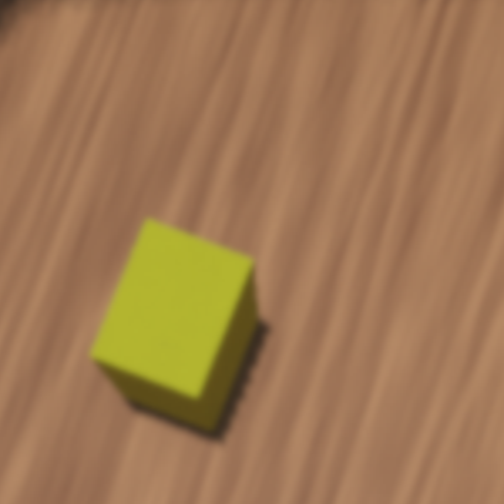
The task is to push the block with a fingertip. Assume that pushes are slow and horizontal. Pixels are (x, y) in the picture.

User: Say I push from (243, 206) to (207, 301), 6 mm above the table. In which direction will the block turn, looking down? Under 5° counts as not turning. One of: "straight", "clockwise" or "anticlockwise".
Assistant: straight
